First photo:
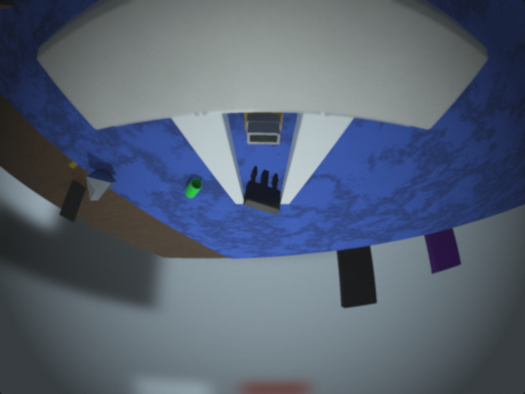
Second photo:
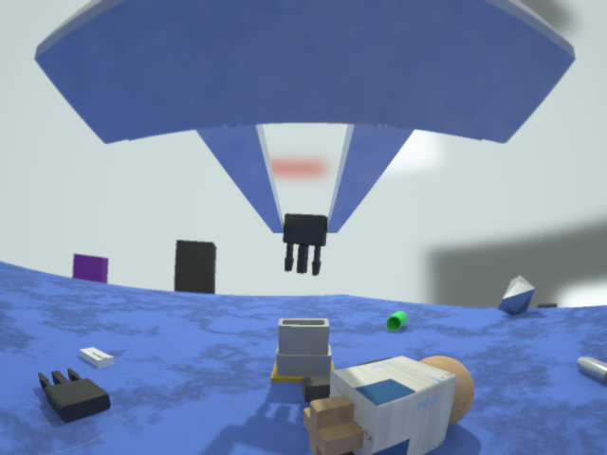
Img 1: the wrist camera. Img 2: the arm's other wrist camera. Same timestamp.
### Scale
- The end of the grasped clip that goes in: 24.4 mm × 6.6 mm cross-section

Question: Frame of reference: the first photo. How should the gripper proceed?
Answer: Tilt the grasped clip's tail end 4 degrees to the right, pivoting on its tip. Twist it 22 degrees anticlockwise, as seen from its tail end. Move the grasped clip 1 mm to the left and 17 mm nearer to the camera. Then slide it straight in.
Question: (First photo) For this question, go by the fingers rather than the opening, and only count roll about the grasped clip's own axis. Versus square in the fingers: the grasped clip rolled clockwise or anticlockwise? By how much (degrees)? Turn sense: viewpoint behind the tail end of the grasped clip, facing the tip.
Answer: Clockwise, 23 degrees
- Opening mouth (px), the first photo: (263, 138)
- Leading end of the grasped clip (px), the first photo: (265, 172)
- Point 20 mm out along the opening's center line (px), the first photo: (263, 151)
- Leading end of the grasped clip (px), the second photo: (301, 273)
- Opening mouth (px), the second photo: (303, 322)
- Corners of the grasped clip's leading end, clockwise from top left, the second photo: (284, 271), (288, 270), (319, 274), (315, 275)
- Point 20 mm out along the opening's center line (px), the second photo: (303, 291)
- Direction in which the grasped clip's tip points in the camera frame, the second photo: [-0.08, 1.00, -0.04]
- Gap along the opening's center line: 28 mm
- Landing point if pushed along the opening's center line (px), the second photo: (301, 312)
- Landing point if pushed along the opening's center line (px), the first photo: (264, 153)
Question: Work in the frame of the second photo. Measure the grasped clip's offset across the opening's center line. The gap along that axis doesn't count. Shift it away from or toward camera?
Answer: Toward
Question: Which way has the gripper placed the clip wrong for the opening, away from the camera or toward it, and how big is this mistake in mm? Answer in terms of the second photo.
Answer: Away from the camera, 17 mm.
